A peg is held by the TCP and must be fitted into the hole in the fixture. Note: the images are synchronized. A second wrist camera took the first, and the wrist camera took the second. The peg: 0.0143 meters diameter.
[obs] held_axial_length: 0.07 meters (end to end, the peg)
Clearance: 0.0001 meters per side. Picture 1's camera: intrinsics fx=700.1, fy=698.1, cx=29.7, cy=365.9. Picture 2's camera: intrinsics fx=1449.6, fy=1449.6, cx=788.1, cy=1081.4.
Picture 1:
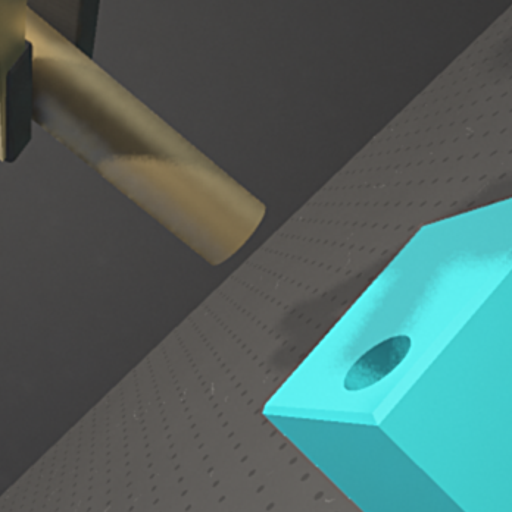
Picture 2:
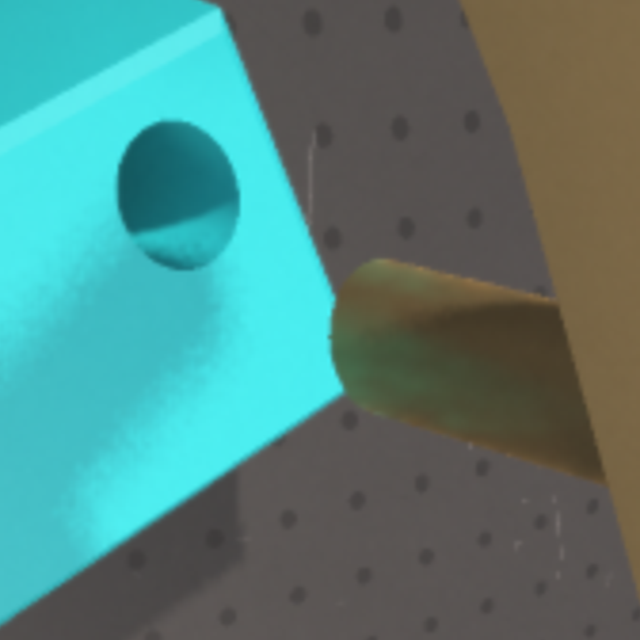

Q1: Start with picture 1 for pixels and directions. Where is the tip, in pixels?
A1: [237, 235]

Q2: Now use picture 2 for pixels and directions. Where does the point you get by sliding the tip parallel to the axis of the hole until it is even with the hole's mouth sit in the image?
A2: [195, 238]

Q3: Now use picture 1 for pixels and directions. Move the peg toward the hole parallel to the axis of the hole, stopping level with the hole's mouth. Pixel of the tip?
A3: [364, 361]

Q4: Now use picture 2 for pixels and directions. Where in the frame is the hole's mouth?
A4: [180, 197]

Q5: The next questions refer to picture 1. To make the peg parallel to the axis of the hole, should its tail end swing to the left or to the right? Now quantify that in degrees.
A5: Right, 5°

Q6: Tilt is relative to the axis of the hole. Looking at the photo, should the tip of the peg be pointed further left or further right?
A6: It should be pointed further left.

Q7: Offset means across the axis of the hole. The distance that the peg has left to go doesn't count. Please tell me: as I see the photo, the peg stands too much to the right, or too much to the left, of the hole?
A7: Too much to the left

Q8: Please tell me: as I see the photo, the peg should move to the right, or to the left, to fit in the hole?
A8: To the right

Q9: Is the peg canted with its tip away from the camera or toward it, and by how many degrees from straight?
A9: Tip away from the camera, 7°

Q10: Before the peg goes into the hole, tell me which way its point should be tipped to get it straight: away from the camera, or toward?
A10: Toward

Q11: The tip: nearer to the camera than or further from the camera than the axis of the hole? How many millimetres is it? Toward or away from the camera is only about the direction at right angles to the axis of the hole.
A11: Further, 4.1 mm

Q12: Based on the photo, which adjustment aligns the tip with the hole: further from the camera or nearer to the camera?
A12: Nearer

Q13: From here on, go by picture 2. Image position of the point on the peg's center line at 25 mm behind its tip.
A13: [565, 389]

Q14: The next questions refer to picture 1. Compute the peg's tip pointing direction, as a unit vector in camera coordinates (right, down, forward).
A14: [0.79, 0.59, 0.16]

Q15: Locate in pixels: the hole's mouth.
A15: [376, 363]

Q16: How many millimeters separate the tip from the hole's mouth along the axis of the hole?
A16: 35.3 mm

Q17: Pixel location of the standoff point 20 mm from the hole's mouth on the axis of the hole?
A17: [302, 289]

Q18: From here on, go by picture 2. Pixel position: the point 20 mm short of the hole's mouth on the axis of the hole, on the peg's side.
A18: [285, 250]

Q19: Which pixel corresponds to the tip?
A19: [386, 339]

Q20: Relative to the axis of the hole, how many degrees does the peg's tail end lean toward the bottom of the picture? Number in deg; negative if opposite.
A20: -8

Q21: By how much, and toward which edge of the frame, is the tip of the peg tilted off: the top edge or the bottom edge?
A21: 8° toward the bottom edge
